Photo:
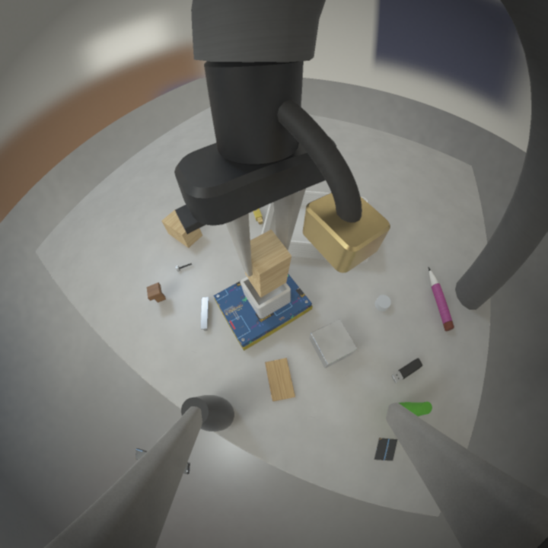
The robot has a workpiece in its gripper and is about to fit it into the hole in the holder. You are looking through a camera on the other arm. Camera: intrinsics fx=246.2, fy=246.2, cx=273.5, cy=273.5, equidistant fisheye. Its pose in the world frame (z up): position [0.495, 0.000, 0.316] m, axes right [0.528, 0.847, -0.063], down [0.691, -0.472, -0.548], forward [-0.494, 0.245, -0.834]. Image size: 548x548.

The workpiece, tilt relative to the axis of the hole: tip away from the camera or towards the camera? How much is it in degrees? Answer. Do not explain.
away, 10.1 degrees
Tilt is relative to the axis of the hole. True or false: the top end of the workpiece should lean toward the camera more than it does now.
False
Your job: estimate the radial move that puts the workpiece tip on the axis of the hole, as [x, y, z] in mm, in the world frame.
[0.1, -2.7, 0.0]
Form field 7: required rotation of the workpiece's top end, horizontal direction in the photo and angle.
Left, 3.8°
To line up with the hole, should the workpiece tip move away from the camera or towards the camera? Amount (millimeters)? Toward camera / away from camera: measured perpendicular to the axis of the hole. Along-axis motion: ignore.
towards, 1.1 mm
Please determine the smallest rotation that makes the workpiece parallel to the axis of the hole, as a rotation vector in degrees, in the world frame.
[0, -11, 0]
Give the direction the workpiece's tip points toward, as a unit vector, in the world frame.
[-0.19, 0.00, -0.98]
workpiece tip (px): (265, 278)
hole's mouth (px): (264, 285)
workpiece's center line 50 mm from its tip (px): (265, 259)
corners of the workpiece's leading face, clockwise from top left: (245, 274), (270, 259), (286, 282), (260, 297)
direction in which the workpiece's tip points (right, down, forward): [-0.03, 0.41, 0.91]
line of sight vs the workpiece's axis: 23.0 degrees
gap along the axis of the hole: 14.2 mm
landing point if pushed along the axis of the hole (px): (266, 284)
